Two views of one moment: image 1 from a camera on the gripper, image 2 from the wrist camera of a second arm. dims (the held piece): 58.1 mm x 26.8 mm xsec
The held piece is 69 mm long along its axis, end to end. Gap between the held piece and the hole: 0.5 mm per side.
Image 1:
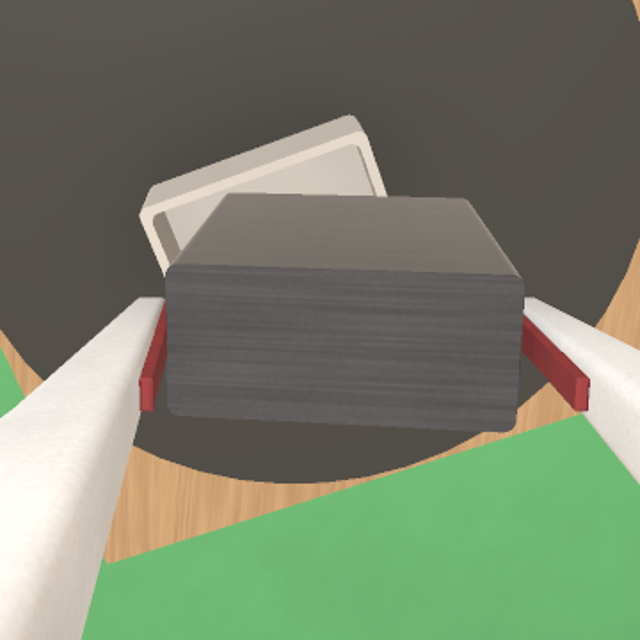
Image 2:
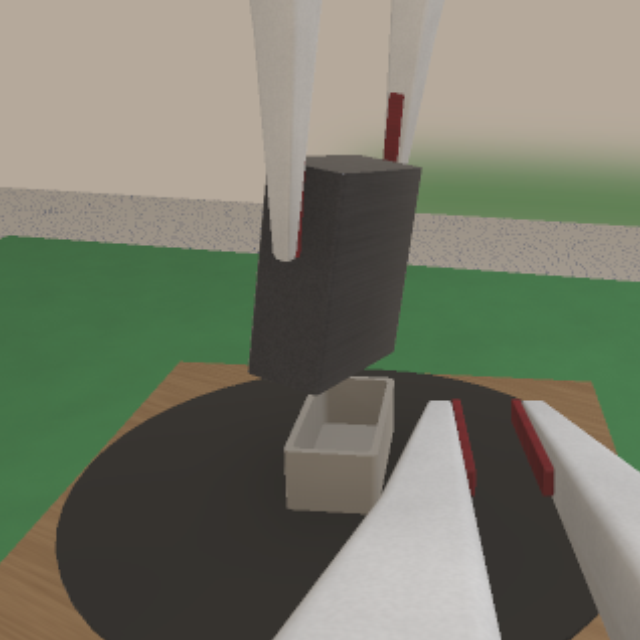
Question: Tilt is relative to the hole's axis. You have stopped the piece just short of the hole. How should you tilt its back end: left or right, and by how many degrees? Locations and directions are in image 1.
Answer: Right, 5°

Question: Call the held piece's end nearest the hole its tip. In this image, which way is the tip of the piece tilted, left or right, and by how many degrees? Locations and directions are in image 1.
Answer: Right, 5 degrees

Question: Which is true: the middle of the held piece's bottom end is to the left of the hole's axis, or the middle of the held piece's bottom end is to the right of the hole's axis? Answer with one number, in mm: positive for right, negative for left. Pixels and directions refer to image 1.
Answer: 17

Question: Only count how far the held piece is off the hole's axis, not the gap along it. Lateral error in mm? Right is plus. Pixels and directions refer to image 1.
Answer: 17 mm

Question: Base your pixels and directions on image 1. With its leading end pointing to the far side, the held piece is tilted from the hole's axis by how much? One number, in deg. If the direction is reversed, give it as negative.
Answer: 6

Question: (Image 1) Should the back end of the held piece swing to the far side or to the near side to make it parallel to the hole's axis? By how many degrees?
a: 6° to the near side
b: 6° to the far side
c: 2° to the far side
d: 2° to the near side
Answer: b

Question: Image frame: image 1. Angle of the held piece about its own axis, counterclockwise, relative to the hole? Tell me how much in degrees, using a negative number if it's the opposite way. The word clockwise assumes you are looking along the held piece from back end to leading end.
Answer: -20

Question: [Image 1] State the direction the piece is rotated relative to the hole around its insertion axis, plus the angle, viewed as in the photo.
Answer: clockwise, 20°
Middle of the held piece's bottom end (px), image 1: (343, 250)
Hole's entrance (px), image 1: (270, 226)
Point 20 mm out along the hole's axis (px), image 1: (271, 250)
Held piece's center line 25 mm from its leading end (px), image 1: (342, 278)
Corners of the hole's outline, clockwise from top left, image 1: (149, 216), (358, 141), (390, 235), (187, 306)
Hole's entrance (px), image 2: (344, 411)
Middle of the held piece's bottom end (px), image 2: (326, 361)
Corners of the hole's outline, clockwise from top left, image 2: (322, 377), (387, 380), (370, 452), (291, 447)
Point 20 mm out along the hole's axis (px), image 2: (343, 363)
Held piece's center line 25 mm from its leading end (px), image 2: (335, 292)
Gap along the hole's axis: 28 mm
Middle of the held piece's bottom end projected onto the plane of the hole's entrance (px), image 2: (328, 431)
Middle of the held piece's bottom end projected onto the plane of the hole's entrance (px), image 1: (333, 216)
